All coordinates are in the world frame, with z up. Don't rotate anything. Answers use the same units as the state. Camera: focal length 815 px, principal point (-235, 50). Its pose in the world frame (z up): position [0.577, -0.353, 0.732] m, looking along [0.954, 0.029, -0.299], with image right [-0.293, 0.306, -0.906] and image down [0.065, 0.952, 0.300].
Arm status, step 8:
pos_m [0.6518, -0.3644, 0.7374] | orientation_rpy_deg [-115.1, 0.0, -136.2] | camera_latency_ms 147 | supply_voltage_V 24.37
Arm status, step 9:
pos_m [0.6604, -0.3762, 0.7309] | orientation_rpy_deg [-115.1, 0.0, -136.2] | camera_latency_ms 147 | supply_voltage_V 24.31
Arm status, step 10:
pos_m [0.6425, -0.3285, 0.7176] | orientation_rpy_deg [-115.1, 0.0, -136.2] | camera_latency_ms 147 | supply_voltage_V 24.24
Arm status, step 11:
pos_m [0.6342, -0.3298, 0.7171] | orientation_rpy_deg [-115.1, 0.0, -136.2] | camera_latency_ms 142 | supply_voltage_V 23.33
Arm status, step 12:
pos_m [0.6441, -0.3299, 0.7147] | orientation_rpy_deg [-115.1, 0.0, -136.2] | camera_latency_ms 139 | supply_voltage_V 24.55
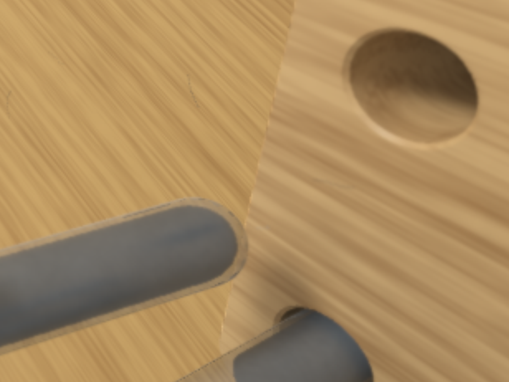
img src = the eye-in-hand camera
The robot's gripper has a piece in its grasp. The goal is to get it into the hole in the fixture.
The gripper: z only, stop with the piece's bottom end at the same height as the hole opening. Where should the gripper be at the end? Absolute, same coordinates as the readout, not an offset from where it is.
[0.6441, -0.3299, 0.7080]
